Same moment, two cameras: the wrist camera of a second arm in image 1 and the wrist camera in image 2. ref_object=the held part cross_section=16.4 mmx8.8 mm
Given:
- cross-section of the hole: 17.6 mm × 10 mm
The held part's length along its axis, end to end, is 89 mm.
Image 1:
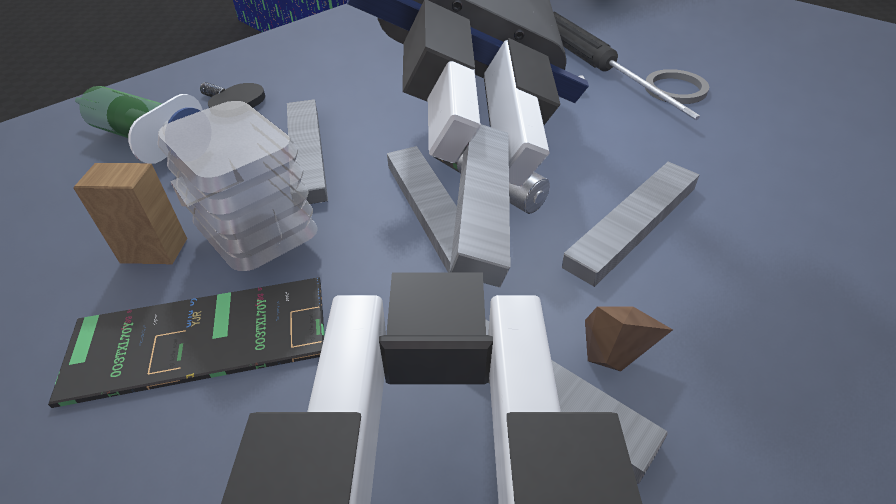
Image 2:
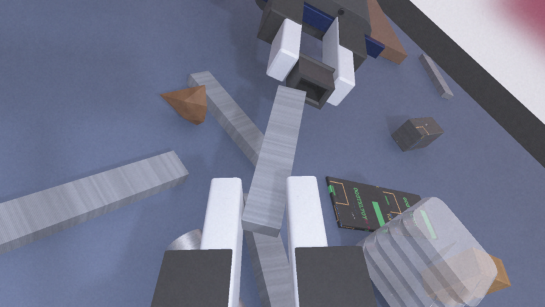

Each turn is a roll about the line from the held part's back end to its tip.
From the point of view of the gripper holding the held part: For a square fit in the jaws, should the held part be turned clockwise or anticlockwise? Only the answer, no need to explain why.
anticlockwise

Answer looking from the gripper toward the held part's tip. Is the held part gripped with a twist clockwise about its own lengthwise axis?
yes

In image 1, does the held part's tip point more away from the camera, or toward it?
toward
